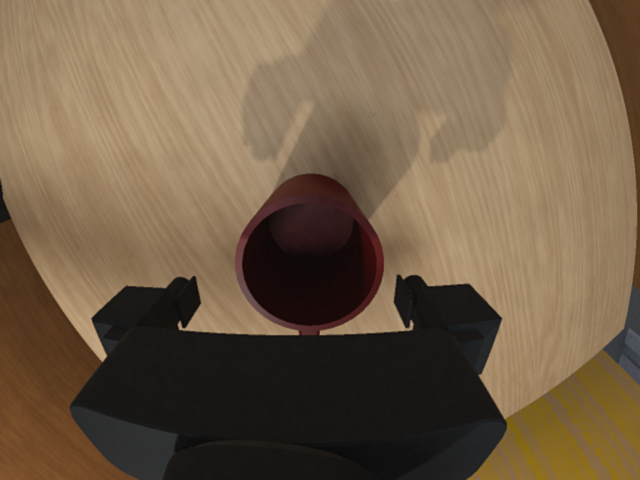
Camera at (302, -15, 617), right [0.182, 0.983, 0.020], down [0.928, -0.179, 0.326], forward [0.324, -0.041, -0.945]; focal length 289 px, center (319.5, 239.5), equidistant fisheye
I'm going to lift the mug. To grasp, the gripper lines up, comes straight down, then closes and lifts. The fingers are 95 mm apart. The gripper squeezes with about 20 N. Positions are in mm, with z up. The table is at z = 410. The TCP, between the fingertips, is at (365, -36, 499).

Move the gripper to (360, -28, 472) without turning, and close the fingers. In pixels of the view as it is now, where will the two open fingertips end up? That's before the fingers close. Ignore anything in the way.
(225, 257) and (395, 255)

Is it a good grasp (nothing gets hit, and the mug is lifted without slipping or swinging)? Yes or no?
Yes

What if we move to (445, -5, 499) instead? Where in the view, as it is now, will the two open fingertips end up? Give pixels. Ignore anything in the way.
(297, 395) and (446, 383)

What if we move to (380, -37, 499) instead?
(207, 315) and (394, 314)
